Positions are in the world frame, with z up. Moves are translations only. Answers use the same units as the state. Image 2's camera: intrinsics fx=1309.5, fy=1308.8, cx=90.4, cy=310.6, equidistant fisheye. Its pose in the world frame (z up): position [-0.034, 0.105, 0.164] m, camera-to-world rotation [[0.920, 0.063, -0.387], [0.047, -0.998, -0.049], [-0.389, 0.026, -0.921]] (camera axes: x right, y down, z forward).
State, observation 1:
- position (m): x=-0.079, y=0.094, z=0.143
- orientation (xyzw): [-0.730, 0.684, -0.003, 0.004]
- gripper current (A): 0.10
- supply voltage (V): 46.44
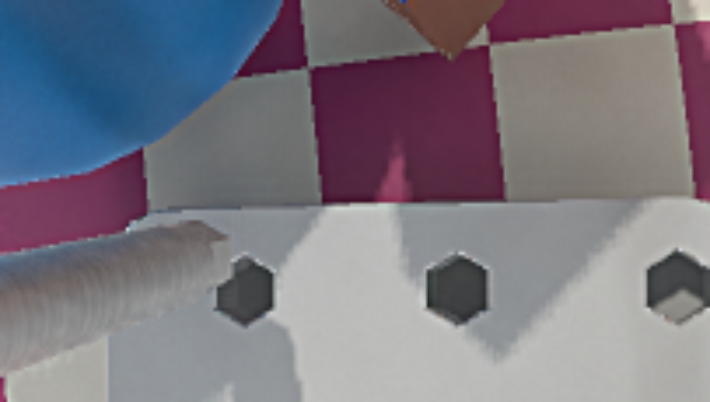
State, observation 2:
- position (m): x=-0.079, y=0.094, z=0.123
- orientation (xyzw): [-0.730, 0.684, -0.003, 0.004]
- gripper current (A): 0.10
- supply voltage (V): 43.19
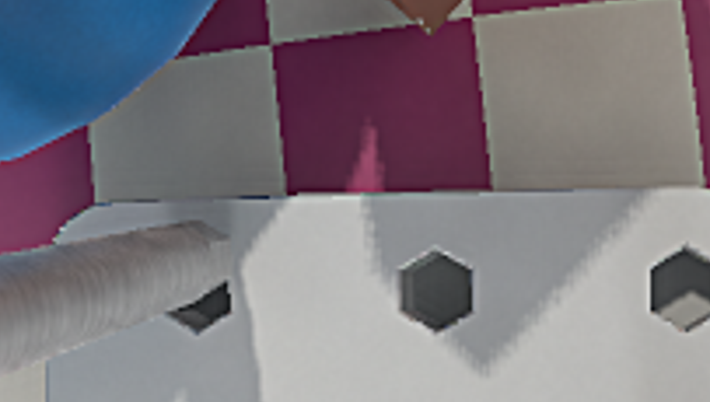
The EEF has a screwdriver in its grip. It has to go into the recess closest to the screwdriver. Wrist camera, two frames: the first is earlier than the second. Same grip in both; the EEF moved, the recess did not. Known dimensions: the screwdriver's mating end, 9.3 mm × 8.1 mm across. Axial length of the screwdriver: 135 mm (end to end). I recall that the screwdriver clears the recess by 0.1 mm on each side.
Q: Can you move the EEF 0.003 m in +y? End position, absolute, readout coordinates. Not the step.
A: x=-0.079, y=0.097, z=0.123

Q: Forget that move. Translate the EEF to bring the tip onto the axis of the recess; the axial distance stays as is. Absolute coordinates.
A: x=-0.080, y=0.090, z=0.123

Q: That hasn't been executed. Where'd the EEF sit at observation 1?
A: x=-0.079, y=0.094, z=0.143
